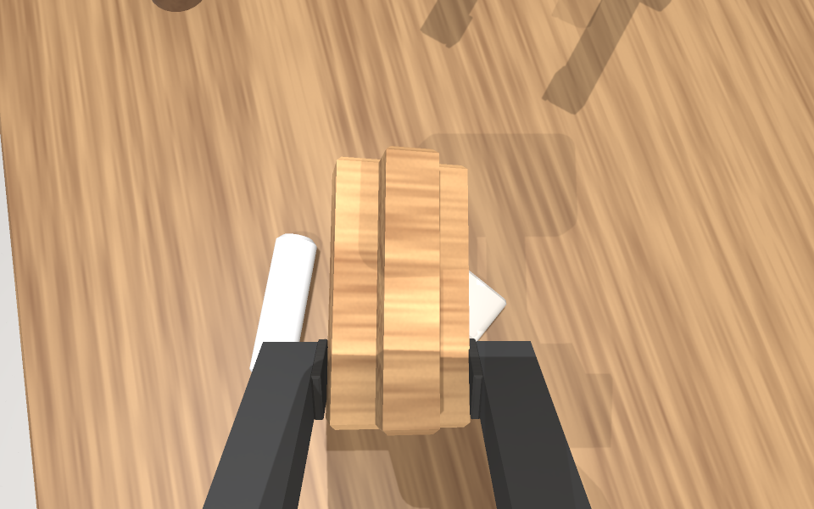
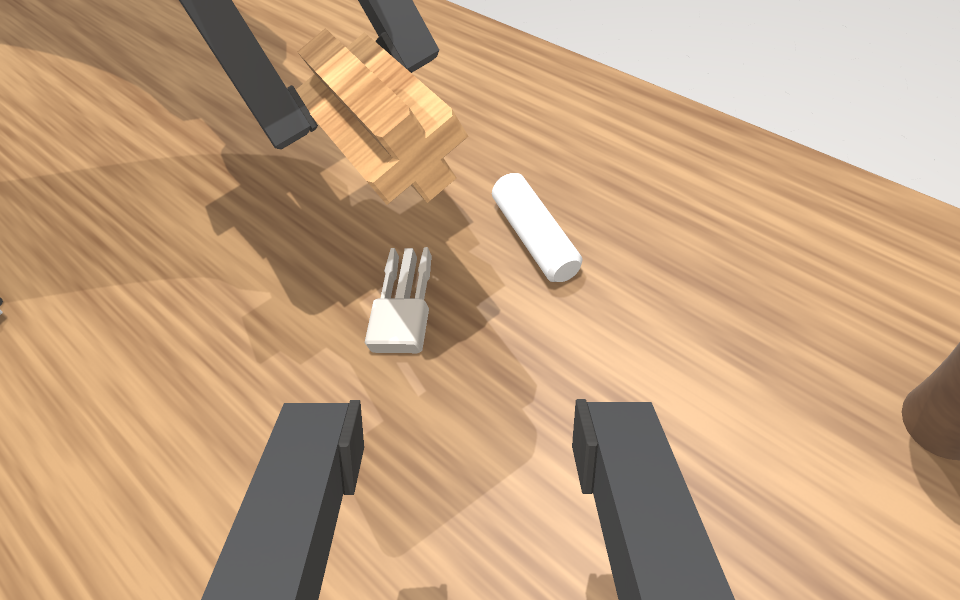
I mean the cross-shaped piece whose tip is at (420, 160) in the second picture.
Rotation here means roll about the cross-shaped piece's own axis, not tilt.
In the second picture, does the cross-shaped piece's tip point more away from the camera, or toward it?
toward
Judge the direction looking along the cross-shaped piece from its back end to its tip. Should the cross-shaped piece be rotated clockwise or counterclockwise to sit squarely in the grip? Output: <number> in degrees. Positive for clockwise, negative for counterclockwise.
-11.2
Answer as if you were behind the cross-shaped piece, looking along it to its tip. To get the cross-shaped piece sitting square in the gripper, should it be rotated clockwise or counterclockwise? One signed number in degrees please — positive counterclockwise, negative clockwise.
11.2
